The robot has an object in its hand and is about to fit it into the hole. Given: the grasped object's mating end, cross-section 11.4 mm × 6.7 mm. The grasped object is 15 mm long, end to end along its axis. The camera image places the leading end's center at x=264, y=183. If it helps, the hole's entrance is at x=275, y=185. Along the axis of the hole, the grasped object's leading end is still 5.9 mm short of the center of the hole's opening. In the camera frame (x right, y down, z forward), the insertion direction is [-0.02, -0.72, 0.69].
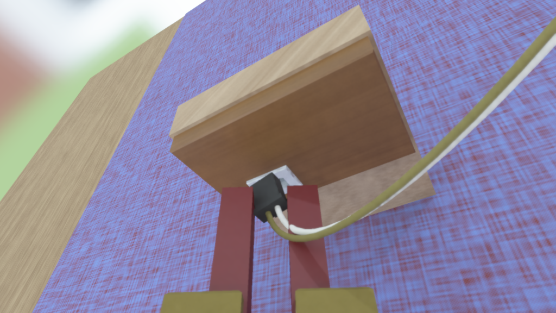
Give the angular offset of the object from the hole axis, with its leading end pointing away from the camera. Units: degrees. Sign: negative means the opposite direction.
8.2
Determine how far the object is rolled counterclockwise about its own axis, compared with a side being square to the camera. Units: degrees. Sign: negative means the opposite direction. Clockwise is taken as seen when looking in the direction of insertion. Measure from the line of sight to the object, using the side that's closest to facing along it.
22.3
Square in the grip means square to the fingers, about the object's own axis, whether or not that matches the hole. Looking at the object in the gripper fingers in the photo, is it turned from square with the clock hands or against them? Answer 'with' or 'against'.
against
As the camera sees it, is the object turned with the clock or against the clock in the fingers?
against
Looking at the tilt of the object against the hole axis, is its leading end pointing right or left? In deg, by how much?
Left, 11.8°
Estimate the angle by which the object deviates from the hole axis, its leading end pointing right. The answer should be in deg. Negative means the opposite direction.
-11.8
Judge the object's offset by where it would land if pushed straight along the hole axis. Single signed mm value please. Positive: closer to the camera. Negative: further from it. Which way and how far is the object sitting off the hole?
9.1
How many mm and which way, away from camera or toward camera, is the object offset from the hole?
9.1 mm toward the camera.
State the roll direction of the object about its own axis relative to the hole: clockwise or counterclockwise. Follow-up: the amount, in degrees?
Counterclockwise, 0.9°
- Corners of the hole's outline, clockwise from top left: x=259, y=186, x=282, y=177, x=290, y=185, x=268, y=194
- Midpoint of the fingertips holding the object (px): x=270, y=196
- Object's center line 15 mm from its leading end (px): x=272, y=209
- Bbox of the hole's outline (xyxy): [259, 177, 290, 194]
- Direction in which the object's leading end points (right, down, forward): [-0.22, -0.61, 0.76]
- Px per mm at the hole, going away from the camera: 1.4
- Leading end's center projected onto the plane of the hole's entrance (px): x=265, y=172
